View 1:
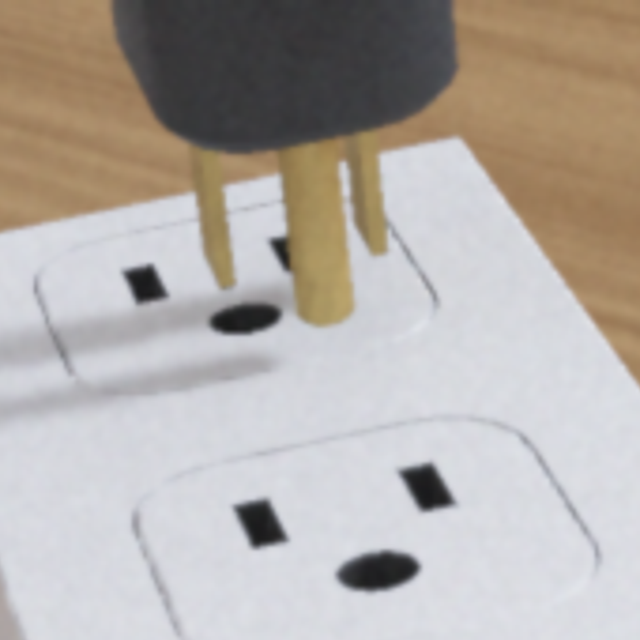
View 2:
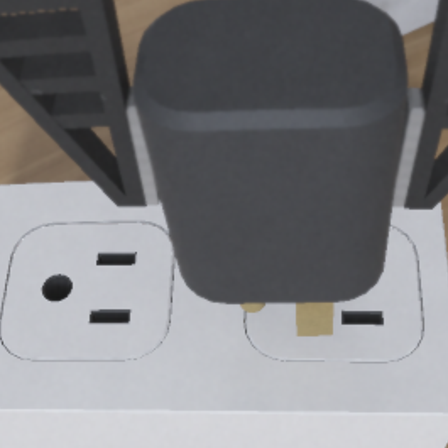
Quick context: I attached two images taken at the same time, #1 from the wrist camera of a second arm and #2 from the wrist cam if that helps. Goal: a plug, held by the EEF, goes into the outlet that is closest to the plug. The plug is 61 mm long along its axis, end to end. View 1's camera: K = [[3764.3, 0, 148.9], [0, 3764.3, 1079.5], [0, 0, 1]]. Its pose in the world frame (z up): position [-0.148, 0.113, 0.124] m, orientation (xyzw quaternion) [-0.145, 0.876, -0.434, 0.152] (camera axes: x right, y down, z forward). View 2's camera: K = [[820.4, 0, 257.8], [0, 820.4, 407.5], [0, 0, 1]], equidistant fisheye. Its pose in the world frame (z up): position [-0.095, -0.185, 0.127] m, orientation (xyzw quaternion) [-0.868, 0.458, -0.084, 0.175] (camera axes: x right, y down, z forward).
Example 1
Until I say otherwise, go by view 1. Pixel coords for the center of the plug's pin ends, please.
(310,284)
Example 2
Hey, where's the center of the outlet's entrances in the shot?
(230,291)
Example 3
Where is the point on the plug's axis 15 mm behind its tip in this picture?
(289,110)
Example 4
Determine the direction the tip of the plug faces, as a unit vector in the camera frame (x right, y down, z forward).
[0.13, 0.78, 0.61]
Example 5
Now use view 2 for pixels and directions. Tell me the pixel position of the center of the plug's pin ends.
(285,302)
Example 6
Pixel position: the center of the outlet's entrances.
(333,287)
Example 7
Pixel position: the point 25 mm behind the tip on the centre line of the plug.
(280,221)
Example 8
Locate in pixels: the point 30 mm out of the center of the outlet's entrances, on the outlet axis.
(346,189)
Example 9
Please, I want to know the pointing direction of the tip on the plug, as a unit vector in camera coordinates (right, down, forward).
[0.06, 0.38, 0.92]
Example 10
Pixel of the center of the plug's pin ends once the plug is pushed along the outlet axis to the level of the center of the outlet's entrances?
(285,310)
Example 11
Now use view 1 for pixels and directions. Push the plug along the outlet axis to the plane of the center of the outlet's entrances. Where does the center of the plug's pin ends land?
(314,321)
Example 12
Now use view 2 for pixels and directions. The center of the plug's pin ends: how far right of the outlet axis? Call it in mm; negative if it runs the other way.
-9
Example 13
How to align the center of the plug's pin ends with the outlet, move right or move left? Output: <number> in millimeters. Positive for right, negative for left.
9
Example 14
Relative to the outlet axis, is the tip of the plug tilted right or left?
Right
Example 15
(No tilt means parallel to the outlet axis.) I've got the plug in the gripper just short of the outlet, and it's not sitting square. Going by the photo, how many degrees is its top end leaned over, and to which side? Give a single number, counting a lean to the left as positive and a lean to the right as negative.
3°
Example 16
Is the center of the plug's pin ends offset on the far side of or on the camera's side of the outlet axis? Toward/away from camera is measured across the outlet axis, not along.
Camera's side
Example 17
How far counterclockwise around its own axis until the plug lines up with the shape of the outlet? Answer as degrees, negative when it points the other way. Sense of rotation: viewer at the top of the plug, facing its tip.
0
